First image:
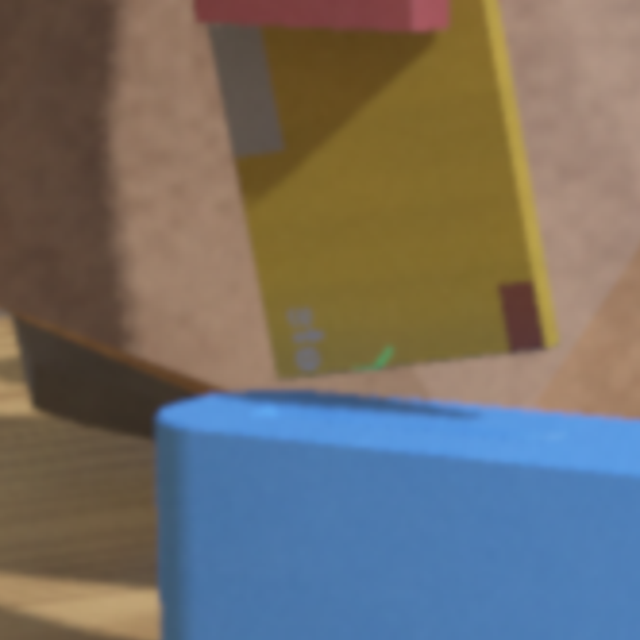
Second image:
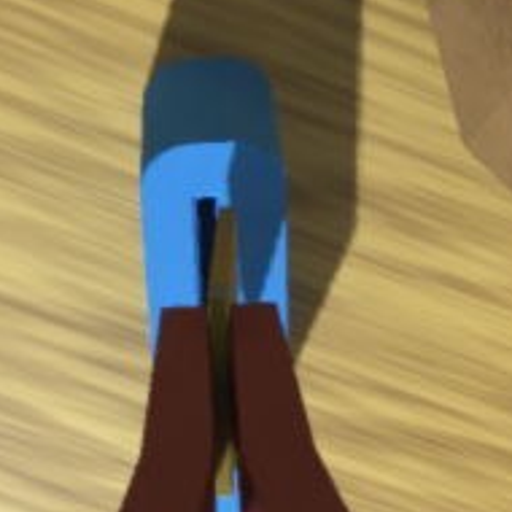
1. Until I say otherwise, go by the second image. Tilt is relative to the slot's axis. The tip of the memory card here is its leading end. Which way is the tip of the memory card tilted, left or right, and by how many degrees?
Right, 4 degrees

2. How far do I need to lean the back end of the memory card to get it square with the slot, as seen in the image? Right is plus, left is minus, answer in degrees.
4°

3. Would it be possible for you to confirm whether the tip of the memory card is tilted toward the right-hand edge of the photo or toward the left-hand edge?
It is tilted toward the right-hand edge.

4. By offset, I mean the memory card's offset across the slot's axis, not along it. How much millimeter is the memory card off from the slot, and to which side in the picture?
2.5 mm to the right

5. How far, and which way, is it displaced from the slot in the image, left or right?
2.5 mm right

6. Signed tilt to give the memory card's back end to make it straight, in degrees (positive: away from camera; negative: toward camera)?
+10°

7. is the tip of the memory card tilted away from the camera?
yes
